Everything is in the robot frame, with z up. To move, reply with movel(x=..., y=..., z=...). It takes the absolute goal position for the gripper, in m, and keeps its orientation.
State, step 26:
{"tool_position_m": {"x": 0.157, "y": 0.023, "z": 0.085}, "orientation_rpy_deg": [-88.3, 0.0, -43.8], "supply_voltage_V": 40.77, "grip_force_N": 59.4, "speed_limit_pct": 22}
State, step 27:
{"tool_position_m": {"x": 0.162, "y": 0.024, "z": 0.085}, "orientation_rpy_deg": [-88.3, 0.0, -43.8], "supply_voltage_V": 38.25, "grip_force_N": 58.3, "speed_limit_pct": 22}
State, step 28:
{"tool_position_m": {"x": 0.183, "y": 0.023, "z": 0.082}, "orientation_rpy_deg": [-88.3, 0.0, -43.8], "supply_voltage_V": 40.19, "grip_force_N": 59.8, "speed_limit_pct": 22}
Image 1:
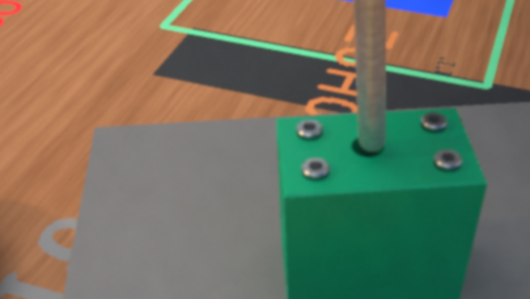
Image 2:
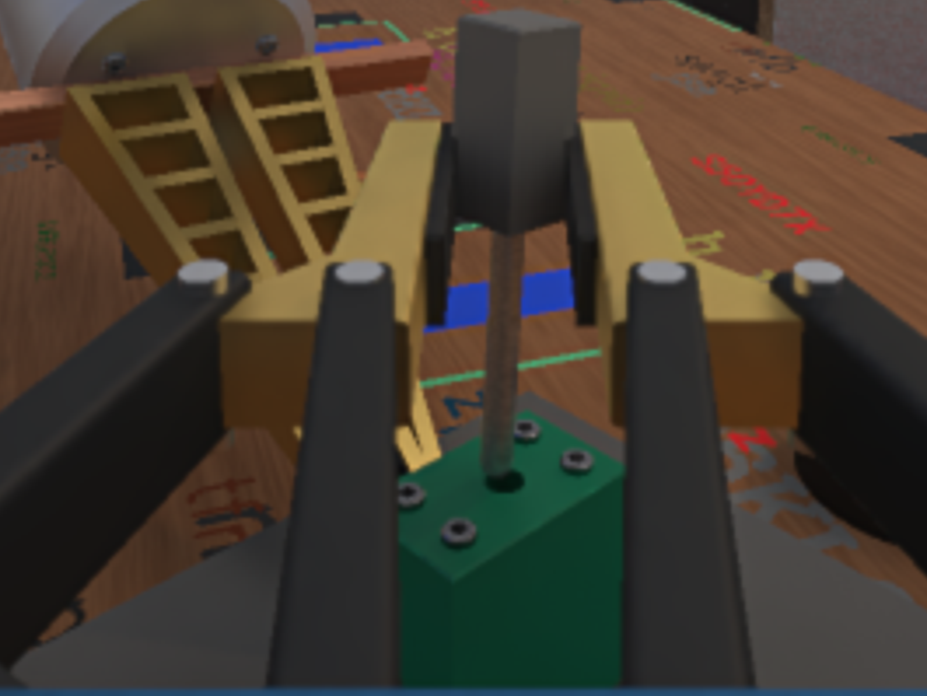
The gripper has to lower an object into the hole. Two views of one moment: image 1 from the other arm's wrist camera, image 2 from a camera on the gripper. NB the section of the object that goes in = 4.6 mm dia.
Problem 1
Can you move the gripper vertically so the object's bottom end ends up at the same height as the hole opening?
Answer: movel(x=0.183, y=0.023, z=0.081)
